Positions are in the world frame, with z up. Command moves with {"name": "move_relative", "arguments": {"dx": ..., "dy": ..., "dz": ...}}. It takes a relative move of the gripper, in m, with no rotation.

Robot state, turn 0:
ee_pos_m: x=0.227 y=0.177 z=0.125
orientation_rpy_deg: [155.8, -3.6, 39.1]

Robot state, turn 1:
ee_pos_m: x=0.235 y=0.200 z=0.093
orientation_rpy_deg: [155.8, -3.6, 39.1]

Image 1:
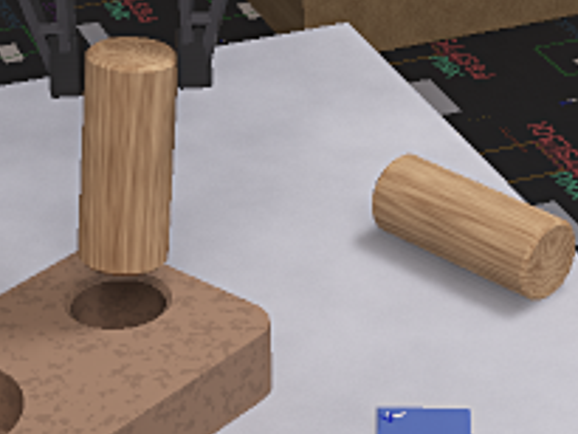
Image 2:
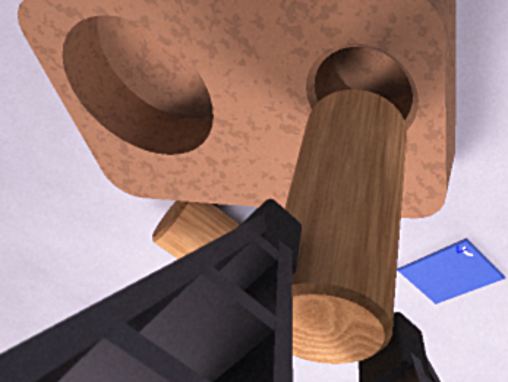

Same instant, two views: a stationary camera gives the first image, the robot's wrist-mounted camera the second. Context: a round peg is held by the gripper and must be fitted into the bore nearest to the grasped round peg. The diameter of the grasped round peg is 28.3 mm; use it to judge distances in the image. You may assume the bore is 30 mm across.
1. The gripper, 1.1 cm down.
{"name": "move_relative", "arguments": {"dx": 0.000, "dy": 0.000, "dz": -0.011}}
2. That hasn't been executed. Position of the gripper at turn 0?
x=0.227 y=0.177 z=0.125
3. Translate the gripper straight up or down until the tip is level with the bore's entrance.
{"name": "move_relative", "arguments": {"dx": 0.000, "dy": 0.000, "dz": -0.014}}
